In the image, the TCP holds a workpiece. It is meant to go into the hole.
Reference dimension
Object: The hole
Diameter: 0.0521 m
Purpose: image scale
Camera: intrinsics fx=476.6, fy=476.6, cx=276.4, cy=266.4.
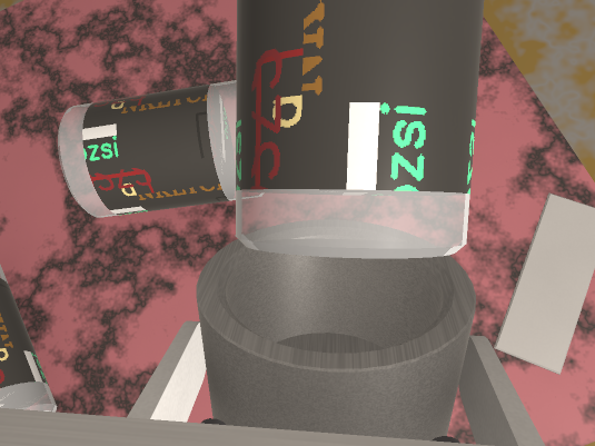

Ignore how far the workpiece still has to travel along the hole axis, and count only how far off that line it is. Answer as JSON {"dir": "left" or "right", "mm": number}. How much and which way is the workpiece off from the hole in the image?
{"dir": "right", "mm": 3.1}
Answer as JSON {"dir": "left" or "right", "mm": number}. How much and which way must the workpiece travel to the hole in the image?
{"dir": "left", "mm": 3.1}
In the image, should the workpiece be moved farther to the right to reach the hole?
No
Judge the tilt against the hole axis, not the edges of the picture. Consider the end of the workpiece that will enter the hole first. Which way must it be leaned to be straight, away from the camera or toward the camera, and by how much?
Away from the camera, 23.1°
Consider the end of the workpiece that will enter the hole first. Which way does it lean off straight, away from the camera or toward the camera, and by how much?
Toward the camera, 23.1°
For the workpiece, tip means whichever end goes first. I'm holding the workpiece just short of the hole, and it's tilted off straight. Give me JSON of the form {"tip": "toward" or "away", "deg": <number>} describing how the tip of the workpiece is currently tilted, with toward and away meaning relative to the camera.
{"tip": "toward", "deg": 23.1}
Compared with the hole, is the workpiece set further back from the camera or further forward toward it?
Further forward
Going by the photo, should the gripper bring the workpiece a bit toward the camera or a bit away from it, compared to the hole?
A bit away from the camera, 2.9 mm.
